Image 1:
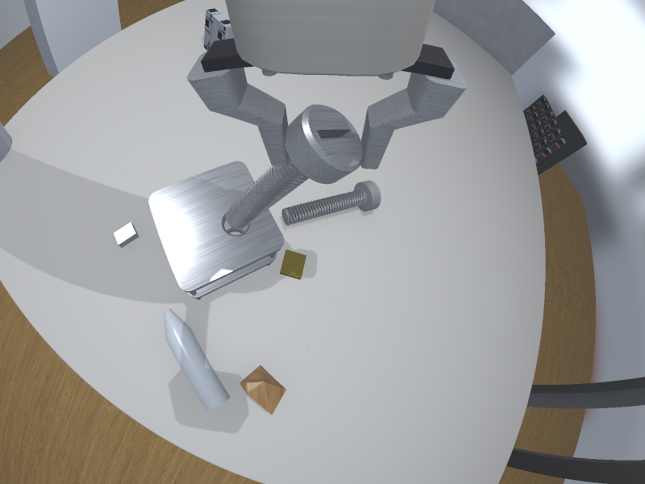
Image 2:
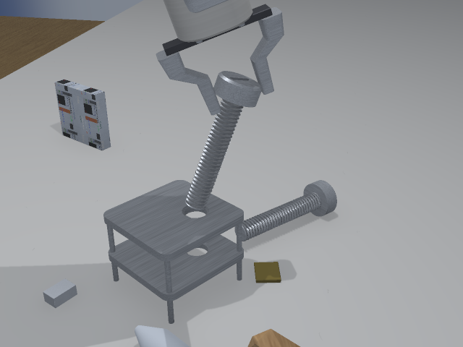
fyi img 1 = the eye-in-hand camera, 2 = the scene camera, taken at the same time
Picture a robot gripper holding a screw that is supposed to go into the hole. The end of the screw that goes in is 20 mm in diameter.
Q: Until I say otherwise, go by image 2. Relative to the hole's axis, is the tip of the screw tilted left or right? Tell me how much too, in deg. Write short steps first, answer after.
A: Tip at [195, 205]
50 mm back along its center line: [213, 155]
If it were straight, that would be at [192, 154]
The difference has a component of 20.2 px right
At about 1.17 px/mm, that's 20.2 / 1.17 = 17.3 mm
Its rear end leans asin(17.3 / 50) = 20° that way, so its tip points left
Answer: Left, 20°
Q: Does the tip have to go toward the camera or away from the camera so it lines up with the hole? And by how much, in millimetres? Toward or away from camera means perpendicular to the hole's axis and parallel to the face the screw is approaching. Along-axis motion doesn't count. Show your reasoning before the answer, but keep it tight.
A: Image 2: tip at [195, 205], hole at [195, 210]
Image 1: tip at [236, 217], hole at [236, 222]
Let g be the gap along the axis, d the offset away from image 2's camera, and s the offset to the right in image 2
s ≈ -0.2 mm
In image 2 it looks 5.0 mm out along the axis: 0.85 g + 0.52 d = 5.0
In image 1 it looks 3.7 mm out along the axis: 0.39 g + 0.9 d - 0.21 s = 3.7
Solving: g = 4.6 mm, d = 2.1 mm
Answer: Toward, 2.1 mm
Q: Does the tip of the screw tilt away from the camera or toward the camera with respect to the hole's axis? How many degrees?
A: Toward, 3°
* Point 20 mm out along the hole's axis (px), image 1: [236, 212]
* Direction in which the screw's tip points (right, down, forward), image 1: [-0.63, 0.26, 0.73]
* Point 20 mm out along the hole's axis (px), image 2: [194, 191]
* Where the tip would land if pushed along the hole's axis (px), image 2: [195, 209]
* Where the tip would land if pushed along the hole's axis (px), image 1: [236, 220]
